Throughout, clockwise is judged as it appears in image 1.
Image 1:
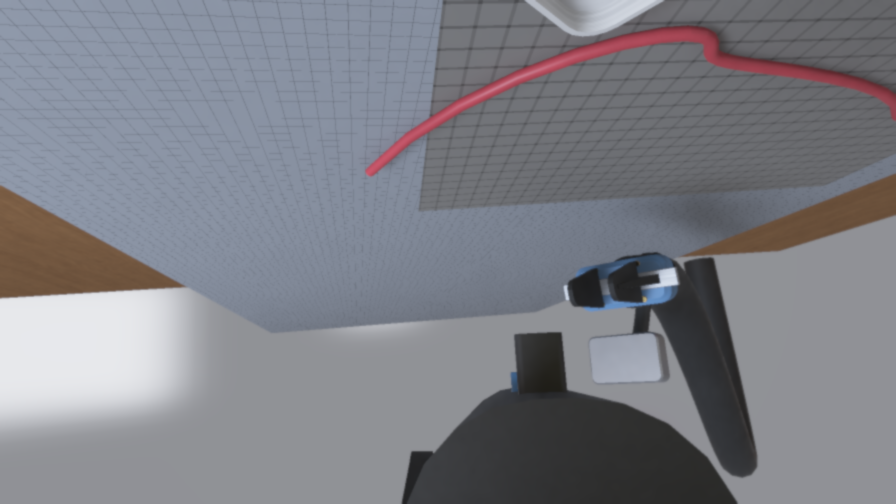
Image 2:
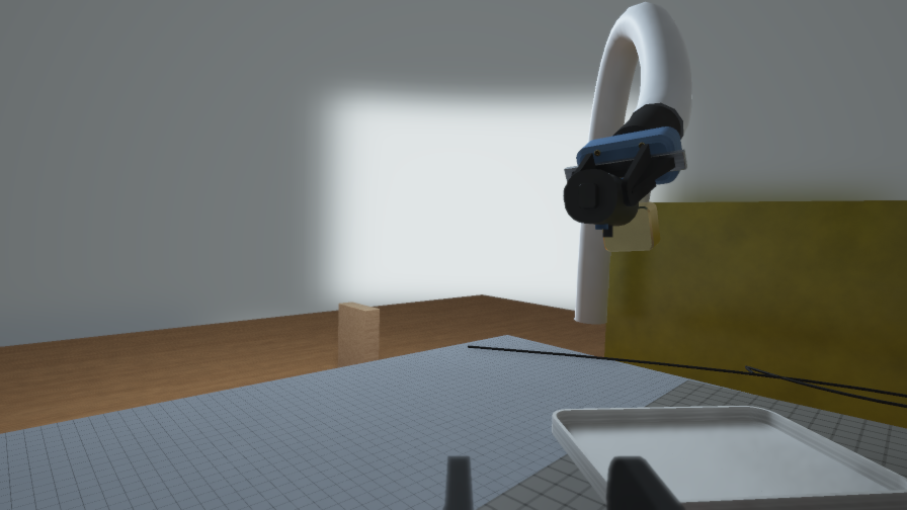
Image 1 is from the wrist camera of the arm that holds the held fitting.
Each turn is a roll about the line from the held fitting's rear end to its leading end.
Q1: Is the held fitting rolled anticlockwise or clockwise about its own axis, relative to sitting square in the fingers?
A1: anticlockwise
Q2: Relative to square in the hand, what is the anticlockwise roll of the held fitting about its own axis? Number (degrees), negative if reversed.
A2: 2
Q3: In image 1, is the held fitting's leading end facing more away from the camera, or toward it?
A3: away
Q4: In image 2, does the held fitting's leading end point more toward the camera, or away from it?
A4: toward
